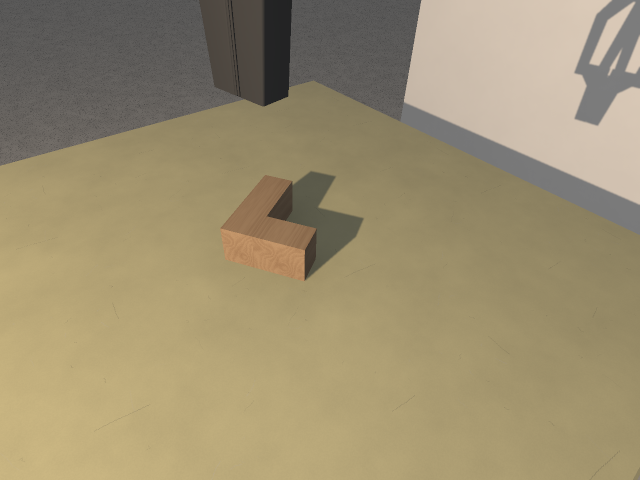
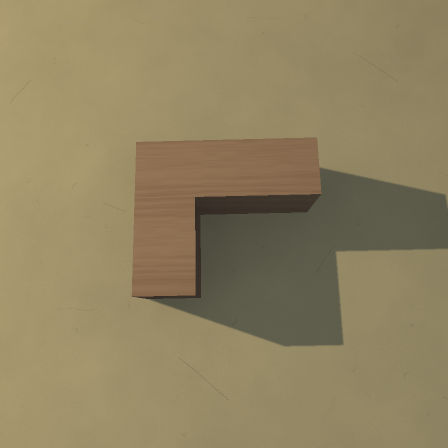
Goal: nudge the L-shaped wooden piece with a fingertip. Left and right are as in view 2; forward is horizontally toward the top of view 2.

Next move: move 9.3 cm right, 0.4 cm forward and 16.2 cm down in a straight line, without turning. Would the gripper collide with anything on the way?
No
